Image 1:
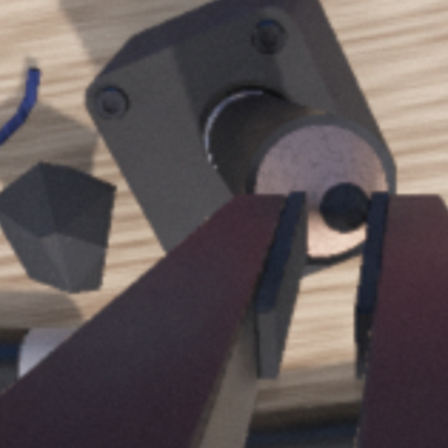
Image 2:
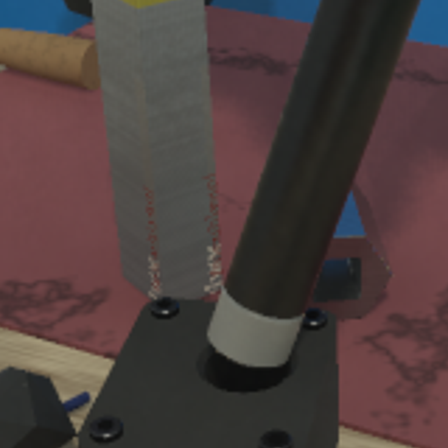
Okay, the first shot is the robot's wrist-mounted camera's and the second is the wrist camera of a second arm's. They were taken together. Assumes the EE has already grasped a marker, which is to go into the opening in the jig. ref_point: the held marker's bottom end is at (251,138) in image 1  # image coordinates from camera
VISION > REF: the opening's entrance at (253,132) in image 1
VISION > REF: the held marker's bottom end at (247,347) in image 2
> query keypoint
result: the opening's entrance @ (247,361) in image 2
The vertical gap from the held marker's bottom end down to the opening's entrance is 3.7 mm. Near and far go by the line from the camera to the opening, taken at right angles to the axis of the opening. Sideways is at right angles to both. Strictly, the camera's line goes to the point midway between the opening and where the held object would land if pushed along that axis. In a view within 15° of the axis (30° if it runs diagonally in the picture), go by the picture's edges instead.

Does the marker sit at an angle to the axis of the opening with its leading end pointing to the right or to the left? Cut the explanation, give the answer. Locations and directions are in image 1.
Left
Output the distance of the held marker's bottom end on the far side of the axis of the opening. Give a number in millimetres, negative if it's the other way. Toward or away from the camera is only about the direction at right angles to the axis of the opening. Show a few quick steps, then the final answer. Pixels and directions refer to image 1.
Image 1: leading end at (251,138), opening at (253,132)
Image 2: leading end at (247,347), opening at (247,361)
Let g be the gap along the axis, d the offset away from image 1's camera, and s the offset to the right in image 1
s ≈ 0.0 mm
In image 1 it looks 1.2 mm out along the axis: 0.35 g + 0.94 d = 1.2
In image 2 it looks 3.0 mm out along the axis: 0.81 g - 0.28 d - 0.52 s = 3.0
Solving: g = 3.7 mm, d = -0.1 mm
=> -0.1
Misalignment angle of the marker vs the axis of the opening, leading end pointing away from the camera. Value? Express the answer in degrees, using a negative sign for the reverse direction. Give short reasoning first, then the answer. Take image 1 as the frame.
Leading end at (251,138)
50 mm back along its center line: (277,157)
If it were straight, that would be at (206,243)
The difference has a component of 98.5 px nearer to the camera
At about 5.89 px/mm, that's 98.5 / 5.89 = 16.7 mm
Its rear end leans asin(16.7 / 50) = 20° that way, so its leading end points further from the camera
=> 20
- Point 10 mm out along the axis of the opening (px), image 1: (246,150)
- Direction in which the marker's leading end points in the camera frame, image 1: [-0.23, -0.08, 0.97]
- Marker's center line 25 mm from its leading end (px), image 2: (283,244)
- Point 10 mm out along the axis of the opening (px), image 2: (245,322)
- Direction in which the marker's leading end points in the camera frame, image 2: [-0.34, 0.87, 0.36]
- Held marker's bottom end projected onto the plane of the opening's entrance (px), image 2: (248,361)
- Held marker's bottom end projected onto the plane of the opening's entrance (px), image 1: (254,132)
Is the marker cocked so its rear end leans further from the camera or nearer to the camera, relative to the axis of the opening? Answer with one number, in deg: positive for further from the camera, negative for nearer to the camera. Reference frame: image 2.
5
